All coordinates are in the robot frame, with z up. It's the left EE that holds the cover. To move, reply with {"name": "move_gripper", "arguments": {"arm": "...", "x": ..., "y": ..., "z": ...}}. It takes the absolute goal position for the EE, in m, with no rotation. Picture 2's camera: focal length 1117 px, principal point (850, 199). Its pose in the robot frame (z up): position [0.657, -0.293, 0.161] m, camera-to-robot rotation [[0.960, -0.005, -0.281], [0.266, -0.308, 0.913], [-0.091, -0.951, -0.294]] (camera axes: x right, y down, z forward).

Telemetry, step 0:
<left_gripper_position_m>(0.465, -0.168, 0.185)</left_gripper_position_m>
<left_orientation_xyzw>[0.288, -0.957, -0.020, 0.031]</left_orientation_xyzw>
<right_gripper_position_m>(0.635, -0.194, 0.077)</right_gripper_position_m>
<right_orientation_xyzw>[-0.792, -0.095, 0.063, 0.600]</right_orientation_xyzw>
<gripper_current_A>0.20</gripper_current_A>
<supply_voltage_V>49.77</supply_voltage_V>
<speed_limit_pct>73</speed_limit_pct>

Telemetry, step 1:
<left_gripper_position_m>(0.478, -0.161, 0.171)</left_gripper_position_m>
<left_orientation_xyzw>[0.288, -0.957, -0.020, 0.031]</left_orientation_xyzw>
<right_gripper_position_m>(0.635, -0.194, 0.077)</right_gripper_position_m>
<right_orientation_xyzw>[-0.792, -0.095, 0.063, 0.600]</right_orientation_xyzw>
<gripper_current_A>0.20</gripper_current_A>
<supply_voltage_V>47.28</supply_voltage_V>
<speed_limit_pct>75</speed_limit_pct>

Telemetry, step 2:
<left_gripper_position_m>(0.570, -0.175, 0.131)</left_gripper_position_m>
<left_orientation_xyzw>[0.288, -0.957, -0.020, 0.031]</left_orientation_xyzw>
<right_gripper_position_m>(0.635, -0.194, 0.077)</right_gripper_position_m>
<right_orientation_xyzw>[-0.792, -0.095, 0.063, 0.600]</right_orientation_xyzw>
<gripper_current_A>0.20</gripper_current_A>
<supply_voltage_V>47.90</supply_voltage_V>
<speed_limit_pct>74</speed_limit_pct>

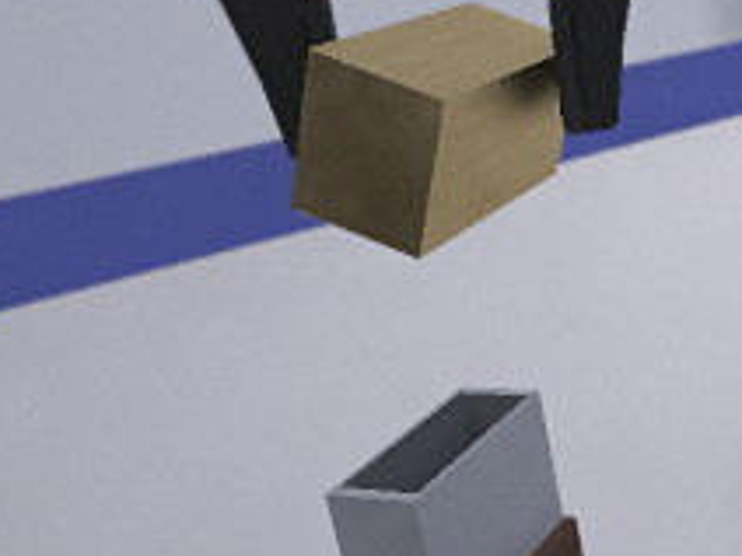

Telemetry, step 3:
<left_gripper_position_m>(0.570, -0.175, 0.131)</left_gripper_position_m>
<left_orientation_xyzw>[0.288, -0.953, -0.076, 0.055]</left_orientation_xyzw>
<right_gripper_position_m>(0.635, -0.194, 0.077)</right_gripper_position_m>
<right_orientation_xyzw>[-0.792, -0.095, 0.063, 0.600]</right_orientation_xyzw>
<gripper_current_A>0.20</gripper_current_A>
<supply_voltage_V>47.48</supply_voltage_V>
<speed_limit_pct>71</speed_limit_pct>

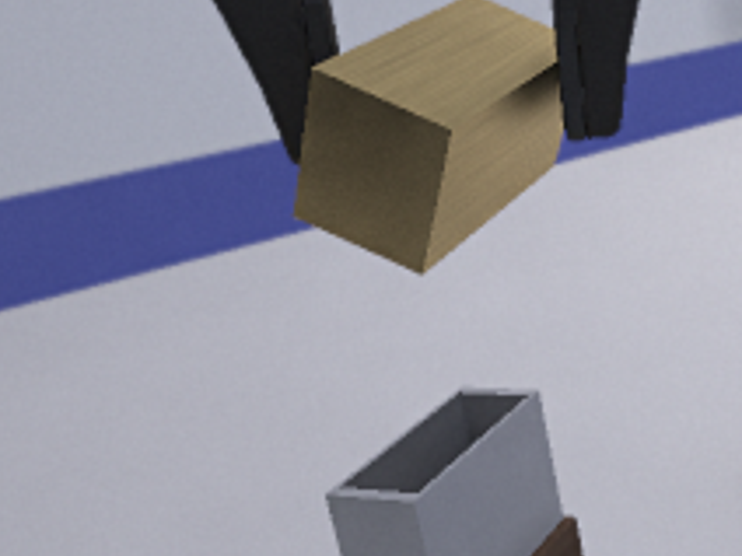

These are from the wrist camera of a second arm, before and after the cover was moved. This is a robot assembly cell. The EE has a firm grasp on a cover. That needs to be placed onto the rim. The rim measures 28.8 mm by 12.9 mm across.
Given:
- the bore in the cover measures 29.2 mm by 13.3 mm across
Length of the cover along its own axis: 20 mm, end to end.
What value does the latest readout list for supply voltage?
47.48 V
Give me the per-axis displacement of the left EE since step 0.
(0.105, -0.007, -0.054)
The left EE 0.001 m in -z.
{"name": "move_gripper", "arguments": {"arm": "left", "x": 0.570, "y": -0.175, "z": 0.130}}
